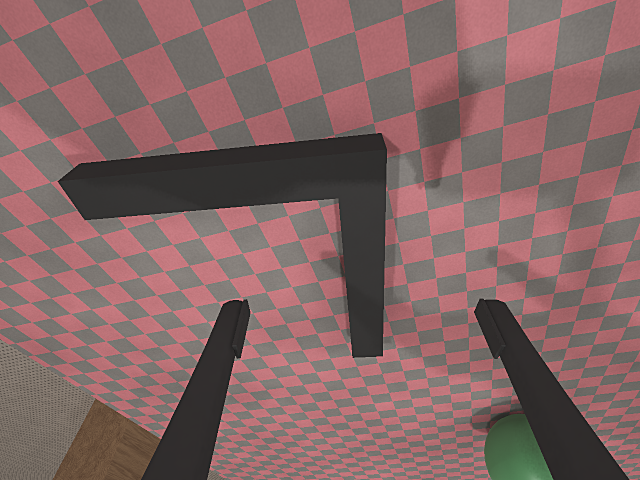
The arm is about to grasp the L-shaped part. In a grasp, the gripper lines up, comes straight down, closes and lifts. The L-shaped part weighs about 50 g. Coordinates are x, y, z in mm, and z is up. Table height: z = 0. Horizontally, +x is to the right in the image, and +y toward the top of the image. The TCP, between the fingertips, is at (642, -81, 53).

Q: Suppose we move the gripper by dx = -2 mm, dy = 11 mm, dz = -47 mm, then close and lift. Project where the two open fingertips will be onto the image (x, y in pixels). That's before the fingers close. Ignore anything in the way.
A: (260, 192) and (436, 189)

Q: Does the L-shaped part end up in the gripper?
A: No.
